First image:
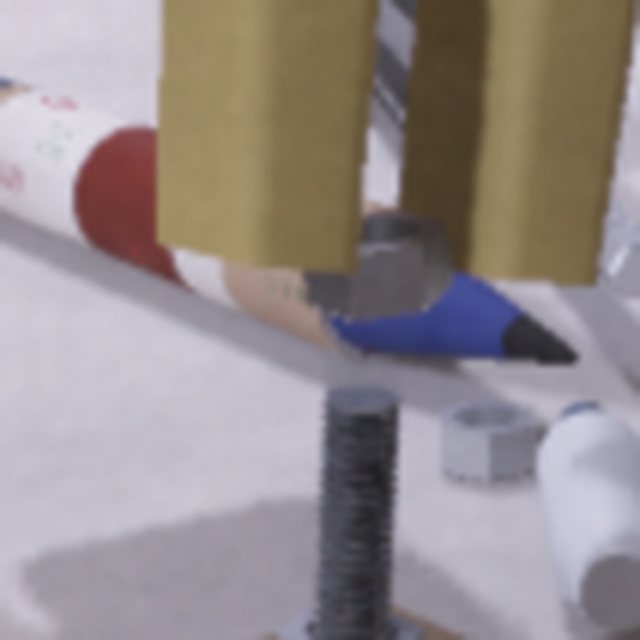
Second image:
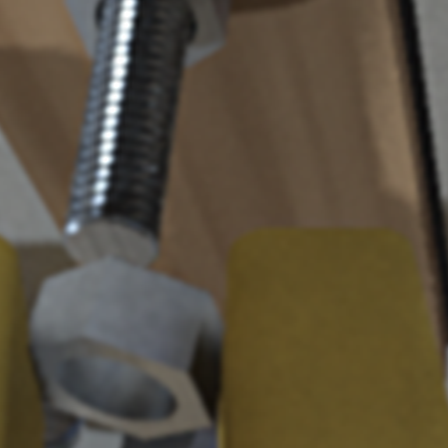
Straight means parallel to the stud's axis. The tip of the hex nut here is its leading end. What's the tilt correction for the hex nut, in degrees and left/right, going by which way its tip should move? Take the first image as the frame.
8° left

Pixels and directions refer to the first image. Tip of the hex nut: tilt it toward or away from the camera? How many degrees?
Toward, 4°

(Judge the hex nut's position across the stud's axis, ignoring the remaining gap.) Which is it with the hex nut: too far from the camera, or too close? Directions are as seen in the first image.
Too far from the camera, 4.5 mm.

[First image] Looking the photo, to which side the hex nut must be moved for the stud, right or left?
Left
